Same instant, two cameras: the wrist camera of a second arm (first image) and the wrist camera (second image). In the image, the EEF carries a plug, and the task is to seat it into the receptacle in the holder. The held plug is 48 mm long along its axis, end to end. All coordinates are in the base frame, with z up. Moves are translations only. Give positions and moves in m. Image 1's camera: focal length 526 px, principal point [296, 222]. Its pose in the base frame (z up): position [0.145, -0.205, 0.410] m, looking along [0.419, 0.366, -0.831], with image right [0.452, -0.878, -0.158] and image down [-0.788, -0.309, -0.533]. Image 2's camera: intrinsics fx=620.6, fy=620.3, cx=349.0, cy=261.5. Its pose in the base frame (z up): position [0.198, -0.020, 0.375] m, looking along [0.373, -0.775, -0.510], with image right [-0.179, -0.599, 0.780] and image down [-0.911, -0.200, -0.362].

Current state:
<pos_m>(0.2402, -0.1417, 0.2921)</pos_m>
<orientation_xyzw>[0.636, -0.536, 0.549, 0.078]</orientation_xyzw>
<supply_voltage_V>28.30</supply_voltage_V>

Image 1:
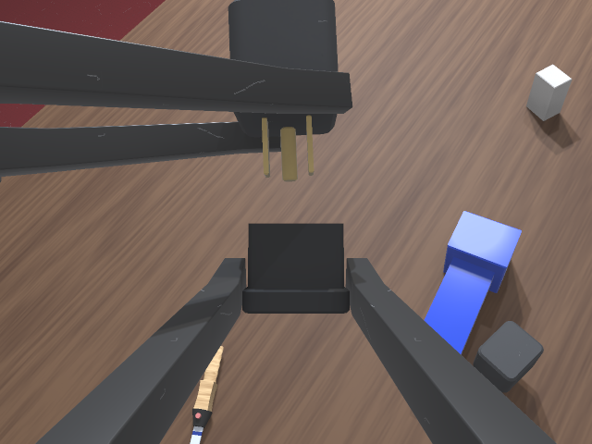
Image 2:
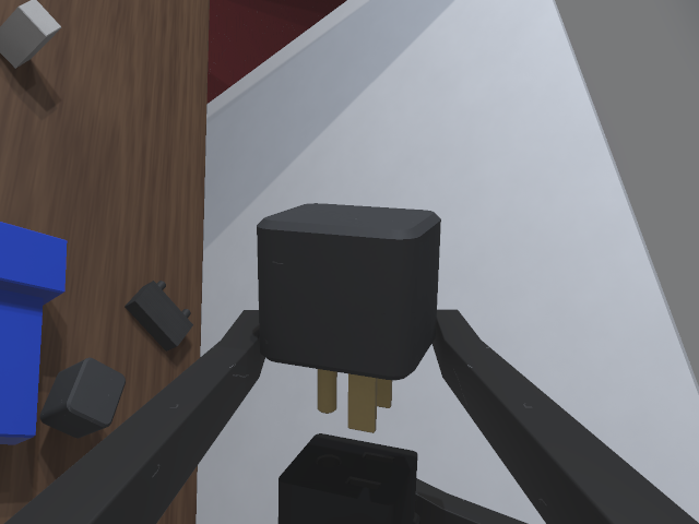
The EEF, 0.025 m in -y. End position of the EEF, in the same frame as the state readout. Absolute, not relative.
(0.2402, -0.1667, 0.2921)
